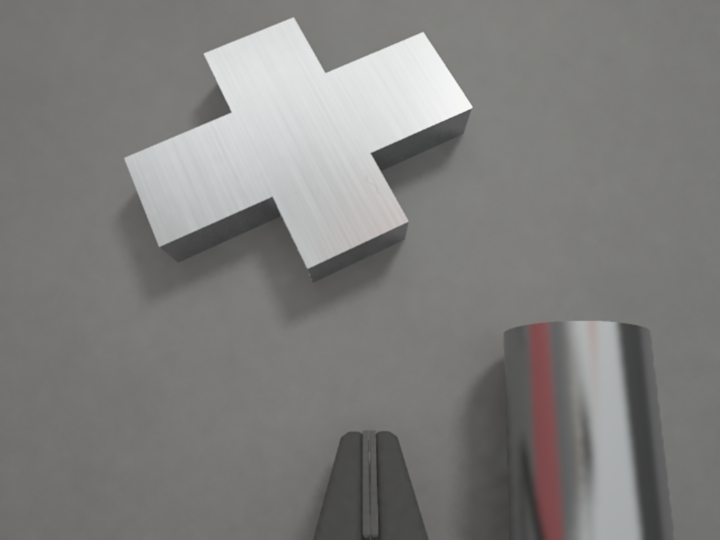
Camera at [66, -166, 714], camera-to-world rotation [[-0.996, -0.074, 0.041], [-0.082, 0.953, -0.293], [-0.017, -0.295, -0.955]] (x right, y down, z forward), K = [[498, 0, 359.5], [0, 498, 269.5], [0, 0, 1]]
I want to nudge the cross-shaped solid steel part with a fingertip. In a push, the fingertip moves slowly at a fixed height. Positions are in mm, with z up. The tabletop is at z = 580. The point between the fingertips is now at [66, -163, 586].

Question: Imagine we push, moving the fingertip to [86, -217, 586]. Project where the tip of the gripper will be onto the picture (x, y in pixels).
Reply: [312, 227]

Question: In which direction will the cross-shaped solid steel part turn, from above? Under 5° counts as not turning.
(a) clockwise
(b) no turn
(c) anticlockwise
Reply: b

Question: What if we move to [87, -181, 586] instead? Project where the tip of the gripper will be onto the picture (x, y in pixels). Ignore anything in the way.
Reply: [291, 355]
